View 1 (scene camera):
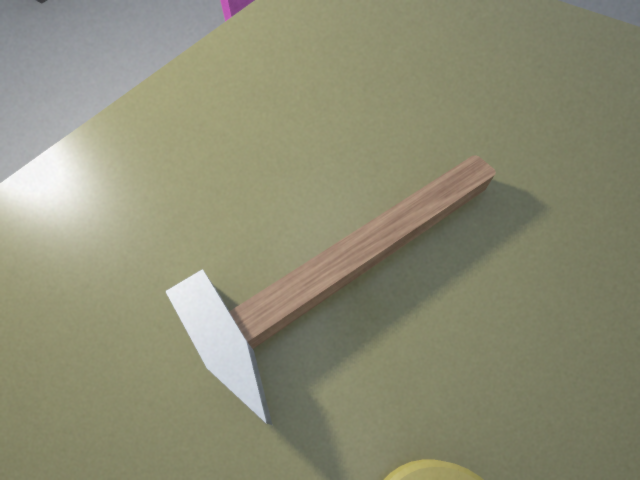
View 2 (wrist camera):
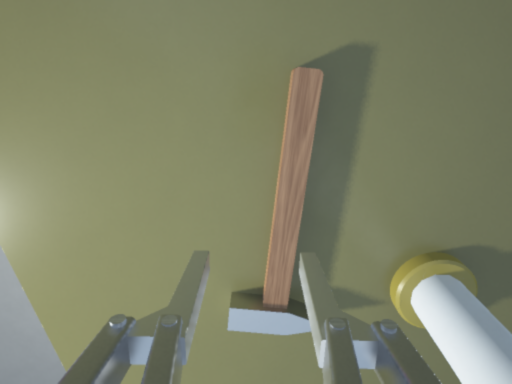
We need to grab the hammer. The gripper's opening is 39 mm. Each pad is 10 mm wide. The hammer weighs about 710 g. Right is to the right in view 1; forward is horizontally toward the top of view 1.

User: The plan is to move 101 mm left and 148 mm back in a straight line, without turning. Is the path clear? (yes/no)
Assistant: yes
